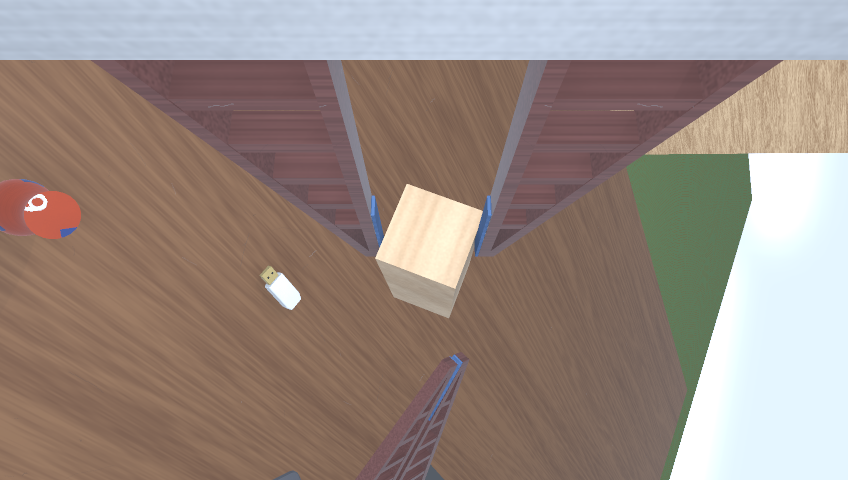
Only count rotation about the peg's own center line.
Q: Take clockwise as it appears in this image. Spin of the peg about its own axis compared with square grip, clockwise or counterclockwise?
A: clockwise

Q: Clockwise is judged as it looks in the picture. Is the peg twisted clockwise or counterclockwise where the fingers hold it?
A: clockwise

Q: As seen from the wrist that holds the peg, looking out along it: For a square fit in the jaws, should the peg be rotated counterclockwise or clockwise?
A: counterclockwise

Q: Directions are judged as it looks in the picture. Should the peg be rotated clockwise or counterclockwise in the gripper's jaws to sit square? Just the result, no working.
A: counterclockwise
